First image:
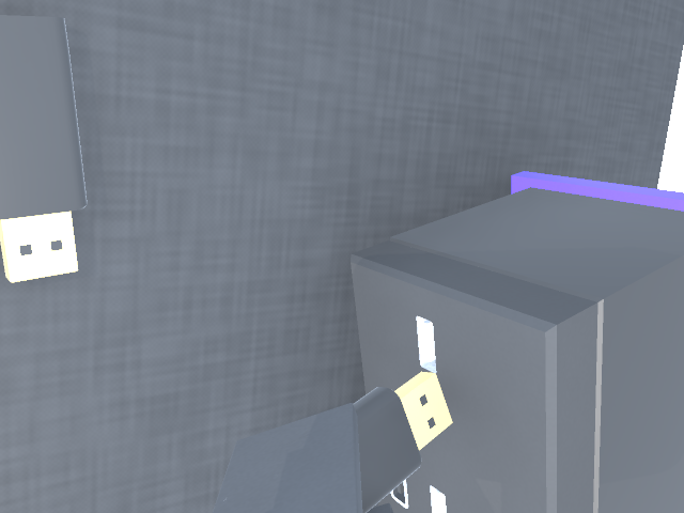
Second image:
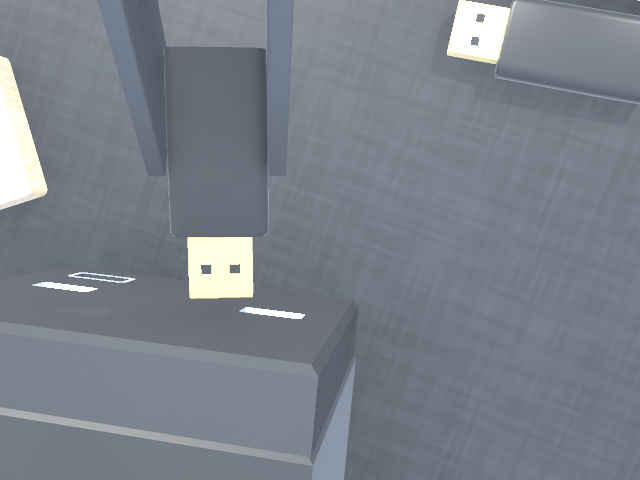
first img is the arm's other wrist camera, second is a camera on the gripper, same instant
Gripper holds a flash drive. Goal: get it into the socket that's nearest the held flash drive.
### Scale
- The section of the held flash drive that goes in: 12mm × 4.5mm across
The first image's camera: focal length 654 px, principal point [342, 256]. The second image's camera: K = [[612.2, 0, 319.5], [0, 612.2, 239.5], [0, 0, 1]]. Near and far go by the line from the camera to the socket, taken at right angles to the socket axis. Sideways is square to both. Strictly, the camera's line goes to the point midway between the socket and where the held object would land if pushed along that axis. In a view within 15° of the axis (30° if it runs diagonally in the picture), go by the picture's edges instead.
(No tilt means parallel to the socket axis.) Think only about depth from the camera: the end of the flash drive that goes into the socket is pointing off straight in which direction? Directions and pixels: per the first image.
Away from the camera

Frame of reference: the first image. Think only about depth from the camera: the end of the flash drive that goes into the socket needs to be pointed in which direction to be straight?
Toward the camera

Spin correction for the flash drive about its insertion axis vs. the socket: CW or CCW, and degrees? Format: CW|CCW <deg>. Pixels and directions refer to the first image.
CW 15

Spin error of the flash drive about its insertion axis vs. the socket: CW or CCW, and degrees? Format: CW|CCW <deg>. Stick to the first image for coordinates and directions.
CCW 15

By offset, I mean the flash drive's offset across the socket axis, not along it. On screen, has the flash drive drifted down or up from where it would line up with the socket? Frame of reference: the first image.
Down

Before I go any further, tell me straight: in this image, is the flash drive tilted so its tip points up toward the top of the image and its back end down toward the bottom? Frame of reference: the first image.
Yes

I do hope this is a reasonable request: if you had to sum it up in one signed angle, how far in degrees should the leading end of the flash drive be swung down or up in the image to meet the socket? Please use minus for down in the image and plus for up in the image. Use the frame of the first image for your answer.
-7°

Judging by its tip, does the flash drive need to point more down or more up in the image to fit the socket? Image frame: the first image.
down
